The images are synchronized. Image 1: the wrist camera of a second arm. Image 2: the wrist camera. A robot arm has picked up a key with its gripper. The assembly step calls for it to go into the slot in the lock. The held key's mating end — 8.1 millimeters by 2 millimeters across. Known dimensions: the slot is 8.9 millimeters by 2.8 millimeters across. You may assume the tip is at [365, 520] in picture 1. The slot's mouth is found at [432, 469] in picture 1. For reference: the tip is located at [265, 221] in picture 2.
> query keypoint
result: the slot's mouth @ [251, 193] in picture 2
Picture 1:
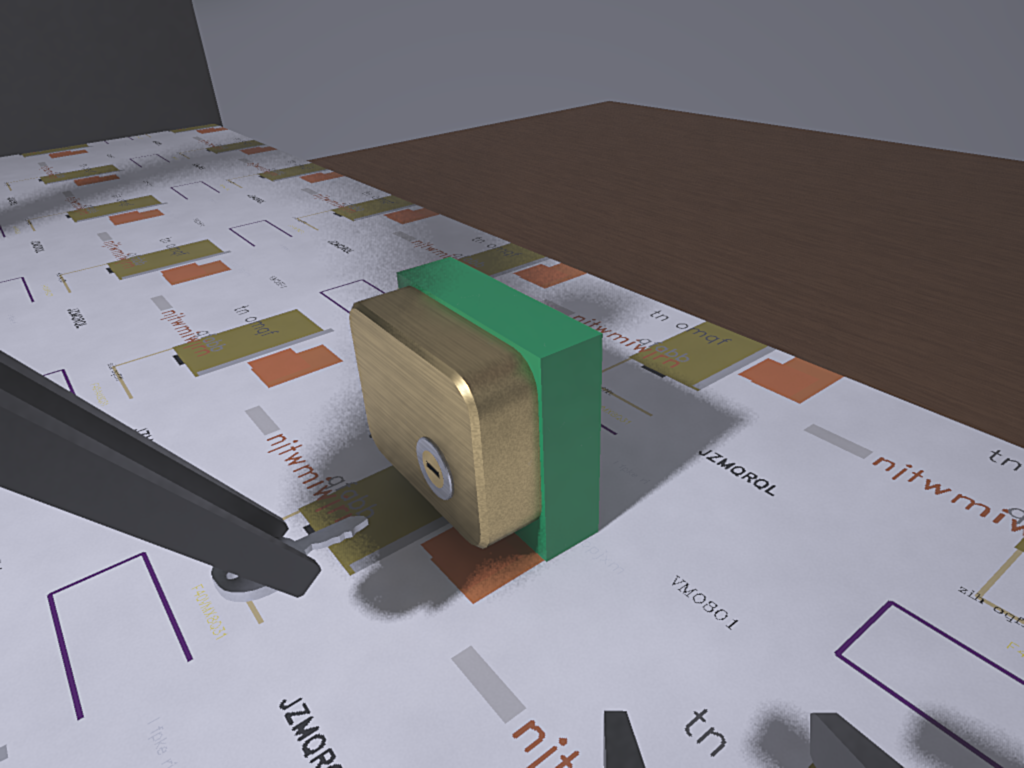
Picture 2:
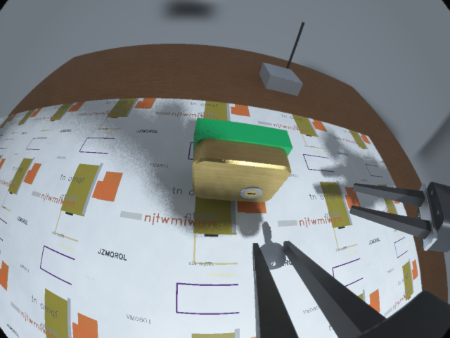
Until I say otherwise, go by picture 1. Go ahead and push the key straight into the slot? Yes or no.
No. Swing the key's back end 6° farther from the camera, pivoting on its tip. Twist it 9° clockwise, as seen from its back end. Shift the key 5.9 mm up in the image and 10.0 mm farther from the camera. Then slide it straight in.
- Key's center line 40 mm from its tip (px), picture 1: [238, 577]
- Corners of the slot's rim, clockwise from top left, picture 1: [425, 459], [439, 472], [439, 478], [426, 466]
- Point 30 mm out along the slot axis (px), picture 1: [353, 505]
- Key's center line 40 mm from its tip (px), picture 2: [273, 262]
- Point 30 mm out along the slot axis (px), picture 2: [253, 221]
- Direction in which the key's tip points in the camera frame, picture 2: [-0.07, -0.76, 0.65]
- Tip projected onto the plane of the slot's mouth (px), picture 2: [262, 193]
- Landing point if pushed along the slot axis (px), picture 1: [449, 480]
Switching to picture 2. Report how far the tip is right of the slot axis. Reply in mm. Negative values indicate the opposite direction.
11.4
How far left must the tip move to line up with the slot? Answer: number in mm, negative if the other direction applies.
11.4
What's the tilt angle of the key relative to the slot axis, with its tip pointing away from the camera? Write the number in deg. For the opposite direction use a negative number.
3
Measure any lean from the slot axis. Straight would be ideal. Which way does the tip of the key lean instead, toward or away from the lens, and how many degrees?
Away from the lens, 3°
